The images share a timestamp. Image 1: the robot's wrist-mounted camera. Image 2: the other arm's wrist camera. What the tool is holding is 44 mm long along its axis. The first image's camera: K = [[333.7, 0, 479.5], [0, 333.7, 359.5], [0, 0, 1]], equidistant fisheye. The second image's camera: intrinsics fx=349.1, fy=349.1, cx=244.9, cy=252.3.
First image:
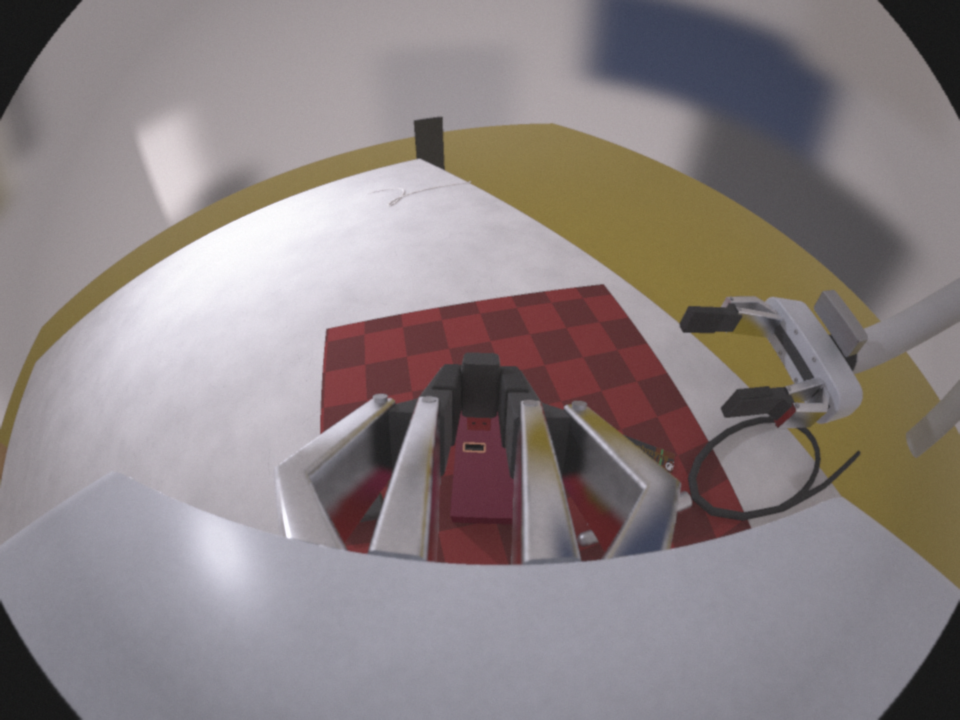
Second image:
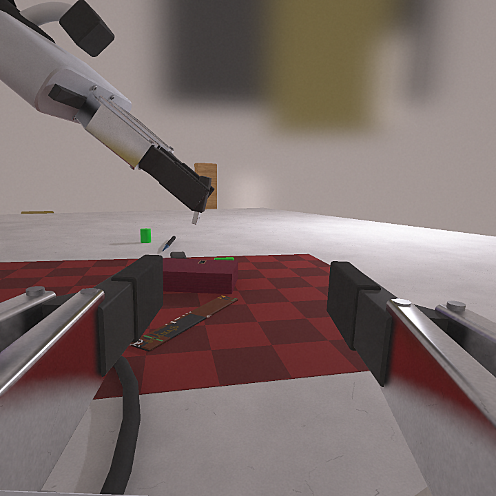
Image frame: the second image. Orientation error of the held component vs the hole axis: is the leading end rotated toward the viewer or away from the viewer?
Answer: away
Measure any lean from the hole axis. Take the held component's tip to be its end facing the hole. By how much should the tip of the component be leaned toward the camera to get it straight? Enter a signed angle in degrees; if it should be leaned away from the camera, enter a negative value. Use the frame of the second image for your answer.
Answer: 3°
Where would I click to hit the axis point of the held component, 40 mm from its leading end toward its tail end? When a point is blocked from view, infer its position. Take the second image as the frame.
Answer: [205, 181]
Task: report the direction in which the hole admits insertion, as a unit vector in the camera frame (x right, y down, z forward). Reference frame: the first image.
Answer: [-0.01, 0.64, 0.77]
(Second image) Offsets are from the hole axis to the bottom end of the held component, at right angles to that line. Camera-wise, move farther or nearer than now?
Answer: Farther
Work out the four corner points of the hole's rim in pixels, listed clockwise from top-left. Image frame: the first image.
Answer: [464, 443], [484, 444], [484, 451], [464, 450]
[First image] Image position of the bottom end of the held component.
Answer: [478, 427]
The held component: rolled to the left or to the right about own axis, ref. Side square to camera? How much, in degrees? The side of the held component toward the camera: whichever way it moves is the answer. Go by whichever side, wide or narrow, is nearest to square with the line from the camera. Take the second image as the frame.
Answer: Unclear from this view: somewhere between 36 deg left and 1 deg right. A closer look or another angle would help.
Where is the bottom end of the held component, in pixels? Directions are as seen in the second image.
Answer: [195, 223]
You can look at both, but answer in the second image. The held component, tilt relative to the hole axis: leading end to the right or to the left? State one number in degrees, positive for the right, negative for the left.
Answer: -14
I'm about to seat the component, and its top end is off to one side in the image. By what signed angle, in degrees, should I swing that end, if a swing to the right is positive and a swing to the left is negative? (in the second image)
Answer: -14°
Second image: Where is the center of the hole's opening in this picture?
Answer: [202, 262]
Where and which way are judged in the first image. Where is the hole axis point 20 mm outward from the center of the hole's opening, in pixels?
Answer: [474, 432]
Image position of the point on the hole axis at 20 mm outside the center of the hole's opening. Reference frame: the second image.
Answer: [202, 241]
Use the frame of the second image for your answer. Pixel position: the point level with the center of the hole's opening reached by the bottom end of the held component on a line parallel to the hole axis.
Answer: [195, 262]
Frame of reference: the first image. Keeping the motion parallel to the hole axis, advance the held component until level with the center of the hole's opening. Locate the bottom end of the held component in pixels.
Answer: [478, 456]
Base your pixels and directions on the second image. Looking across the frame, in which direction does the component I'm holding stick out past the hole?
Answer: To the left.
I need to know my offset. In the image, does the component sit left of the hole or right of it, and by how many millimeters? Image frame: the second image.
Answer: Left of it, 6.3 mm
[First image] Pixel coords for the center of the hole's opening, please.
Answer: [474, 447]
